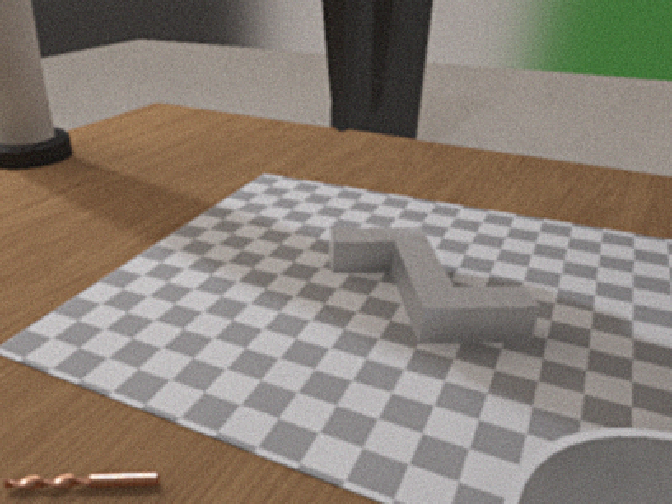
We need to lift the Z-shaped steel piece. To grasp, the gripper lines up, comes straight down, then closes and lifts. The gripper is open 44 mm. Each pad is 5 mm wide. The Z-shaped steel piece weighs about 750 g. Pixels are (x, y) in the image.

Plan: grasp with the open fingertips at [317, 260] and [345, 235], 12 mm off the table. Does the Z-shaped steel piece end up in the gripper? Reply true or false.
false
